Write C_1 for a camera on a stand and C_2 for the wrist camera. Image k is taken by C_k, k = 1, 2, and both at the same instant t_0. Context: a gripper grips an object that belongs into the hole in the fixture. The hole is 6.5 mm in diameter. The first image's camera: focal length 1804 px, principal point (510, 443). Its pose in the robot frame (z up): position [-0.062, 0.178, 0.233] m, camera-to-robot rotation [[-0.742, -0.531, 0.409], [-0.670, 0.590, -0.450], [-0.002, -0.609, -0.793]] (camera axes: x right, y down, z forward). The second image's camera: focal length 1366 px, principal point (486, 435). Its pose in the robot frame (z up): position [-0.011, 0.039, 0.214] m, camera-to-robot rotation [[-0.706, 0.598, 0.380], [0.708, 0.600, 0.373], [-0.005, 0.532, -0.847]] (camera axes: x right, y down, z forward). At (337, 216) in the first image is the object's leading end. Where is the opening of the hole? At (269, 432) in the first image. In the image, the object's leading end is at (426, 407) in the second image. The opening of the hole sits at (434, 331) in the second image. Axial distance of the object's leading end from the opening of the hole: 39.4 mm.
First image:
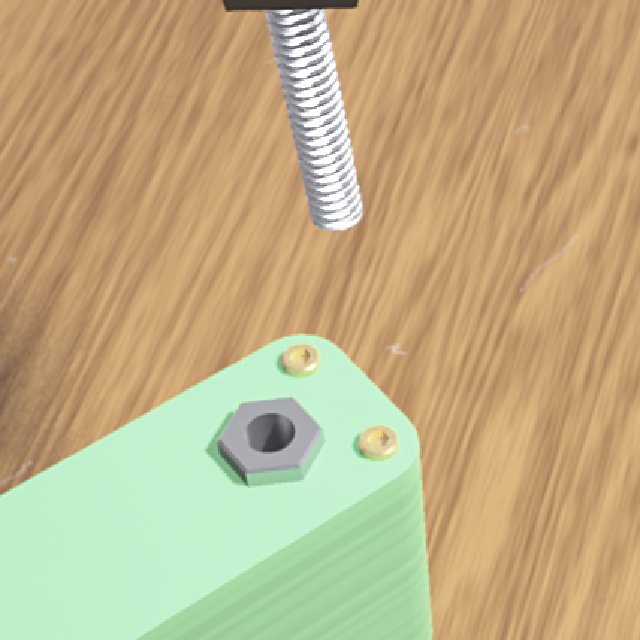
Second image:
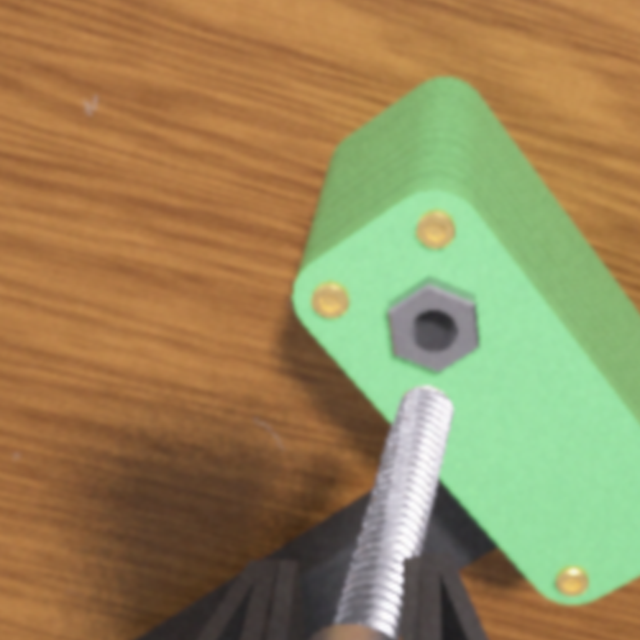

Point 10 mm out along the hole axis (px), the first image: (261, 383)
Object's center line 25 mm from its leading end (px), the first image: (297, 21)
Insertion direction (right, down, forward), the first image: [0.00, 0.61, 0.79]
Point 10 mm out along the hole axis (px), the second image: (431, 367)
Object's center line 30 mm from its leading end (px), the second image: (373, 605)
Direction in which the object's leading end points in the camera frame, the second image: [0.12, -0.60, 0.79]
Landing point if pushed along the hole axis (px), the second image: (439, 251)
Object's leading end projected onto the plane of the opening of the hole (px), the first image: (361, 434)
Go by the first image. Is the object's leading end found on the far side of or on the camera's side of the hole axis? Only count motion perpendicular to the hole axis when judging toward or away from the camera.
Camera's side
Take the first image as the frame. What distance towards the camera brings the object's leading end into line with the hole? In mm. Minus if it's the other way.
-2.4
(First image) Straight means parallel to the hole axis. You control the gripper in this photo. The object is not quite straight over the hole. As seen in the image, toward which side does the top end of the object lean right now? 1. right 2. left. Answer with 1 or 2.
2
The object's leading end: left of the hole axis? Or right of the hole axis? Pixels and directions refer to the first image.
Right
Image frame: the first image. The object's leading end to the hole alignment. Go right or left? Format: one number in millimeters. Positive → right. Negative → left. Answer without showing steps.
-11.5
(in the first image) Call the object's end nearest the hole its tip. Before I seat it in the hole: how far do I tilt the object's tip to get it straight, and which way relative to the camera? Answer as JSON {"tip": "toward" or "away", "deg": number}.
{"tip": "away", "deg": 7}
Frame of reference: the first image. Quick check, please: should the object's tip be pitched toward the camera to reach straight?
No
